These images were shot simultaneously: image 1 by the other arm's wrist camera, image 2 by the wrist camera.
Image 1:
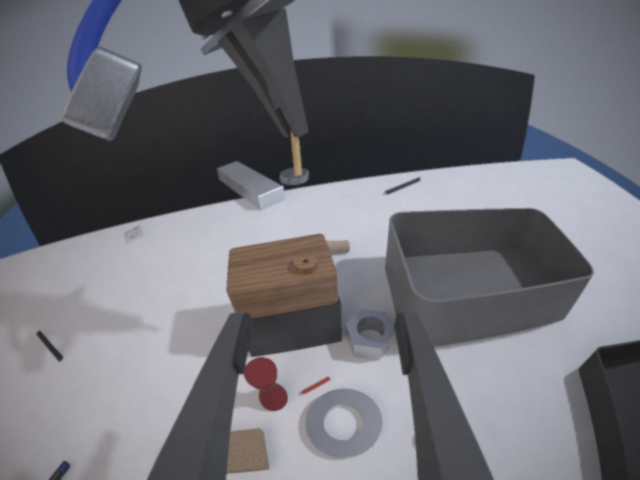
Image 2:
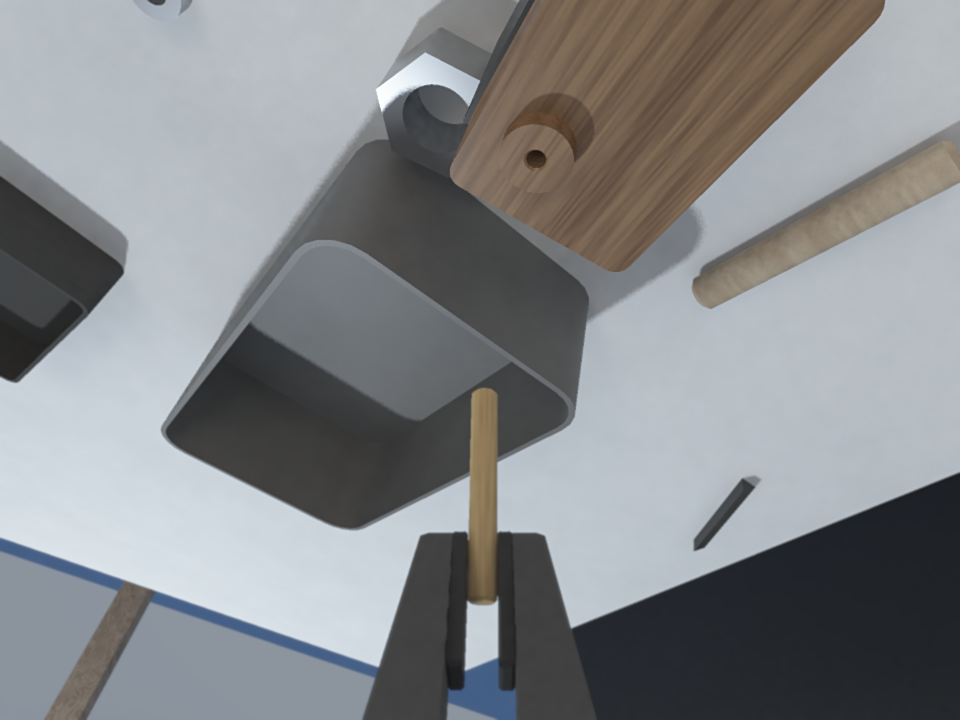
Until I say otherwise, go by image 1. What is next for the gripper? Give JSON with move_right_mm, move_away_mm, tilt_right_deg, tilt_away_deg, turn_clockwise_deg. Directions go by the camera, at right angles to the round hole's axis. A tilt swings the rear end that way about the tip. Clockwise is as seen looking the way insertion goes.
{"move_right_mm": -2.0, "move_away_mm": -2.5, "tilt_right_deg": -1, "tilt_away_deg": -13, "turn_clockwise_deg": 0}
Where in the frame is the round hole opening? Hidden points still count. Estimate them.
(305, 260)
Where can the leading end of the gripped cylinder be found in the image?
(298, 175)
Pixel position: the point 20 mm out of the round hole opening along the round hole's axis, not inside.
(302, 238)
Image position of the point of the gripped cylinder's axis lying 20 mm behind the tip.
(295, 142)
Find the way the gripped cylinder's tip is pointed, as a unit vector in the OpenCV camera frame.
[0.07, 0.91, 0.40]
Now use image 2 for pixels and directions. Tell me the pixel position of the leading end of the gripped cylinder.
(484, 393)
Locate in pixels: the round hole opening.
(535, 160)
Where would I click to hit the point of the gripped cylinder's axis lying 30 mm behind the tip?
(482, 585)
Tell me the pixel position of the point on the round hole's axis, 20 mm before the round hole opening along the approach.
(522, 212)
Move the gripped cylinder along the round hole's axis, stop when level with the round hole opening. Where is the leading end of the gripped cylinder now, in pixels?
(539, 172)
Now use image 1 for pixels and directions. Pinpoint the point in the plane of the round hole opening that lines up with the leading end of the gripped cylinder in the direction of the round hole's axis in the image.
(307, 258)
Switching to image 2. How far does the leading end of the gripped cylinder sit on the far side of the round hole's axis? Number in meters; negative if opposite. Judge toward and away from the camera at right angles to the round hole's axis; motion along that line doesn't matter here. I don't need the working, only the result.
0.003
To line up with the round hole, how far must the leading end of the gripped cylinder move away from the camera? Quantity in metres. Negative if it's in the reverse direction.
-0.003
